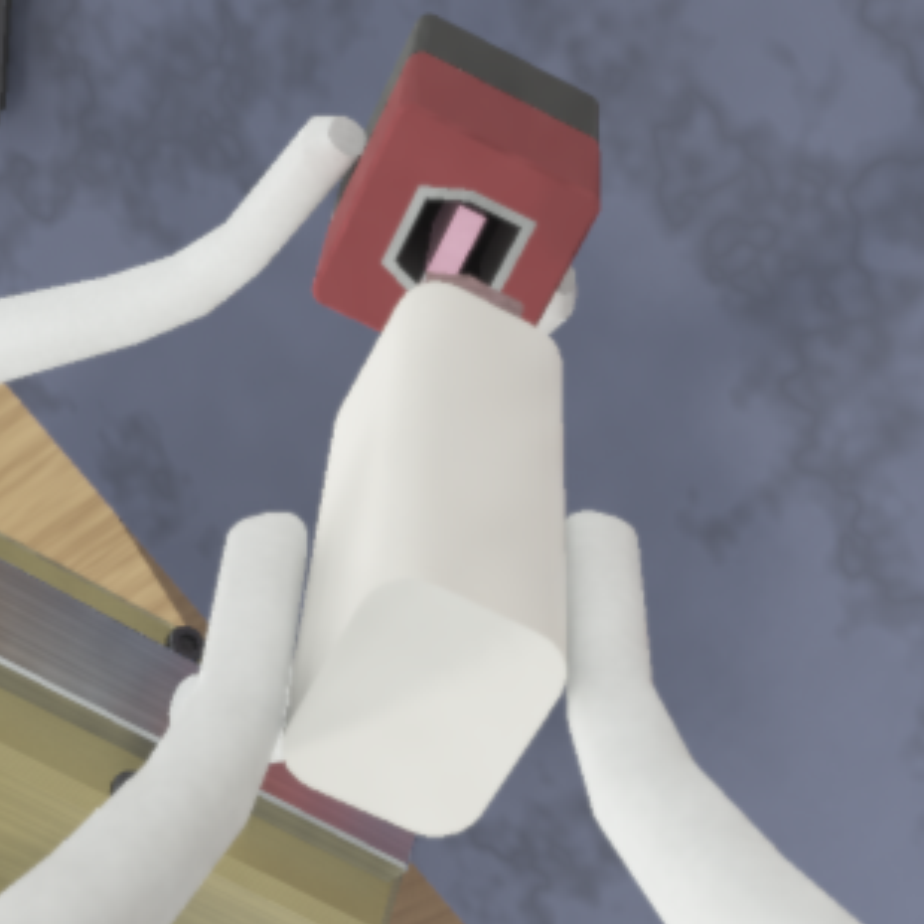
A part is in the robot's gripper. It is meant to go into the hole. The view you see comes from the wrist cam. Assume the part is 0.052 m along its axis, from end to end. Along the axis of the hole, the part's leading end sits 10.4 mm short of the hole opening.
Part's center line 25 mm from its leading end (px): (440, 479)
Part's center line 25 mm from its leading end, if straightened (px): (433, 480)
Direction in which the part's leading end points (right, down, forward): [-0.01, -0.56, 0.83]
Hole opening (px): (454, 251)
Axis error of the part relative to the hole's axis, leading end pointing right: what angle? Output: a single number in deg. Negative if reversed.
-1
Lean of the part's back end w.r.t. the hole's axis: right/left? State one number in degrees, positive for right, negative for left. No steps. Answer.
1
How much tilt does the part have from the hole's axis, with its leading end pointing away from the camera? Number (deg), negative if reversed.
0
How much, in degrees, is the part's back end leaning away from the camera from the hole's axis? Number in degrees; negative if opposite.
0
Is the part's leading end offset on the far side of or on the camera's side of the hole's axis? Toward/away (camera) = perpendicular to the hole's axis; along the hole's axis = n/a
Far side
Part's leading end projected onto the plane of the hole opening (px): (460, 270)
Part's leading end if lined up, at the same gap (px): (447, 304)
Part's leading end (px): (453, 324)
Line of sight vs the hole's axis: 22°
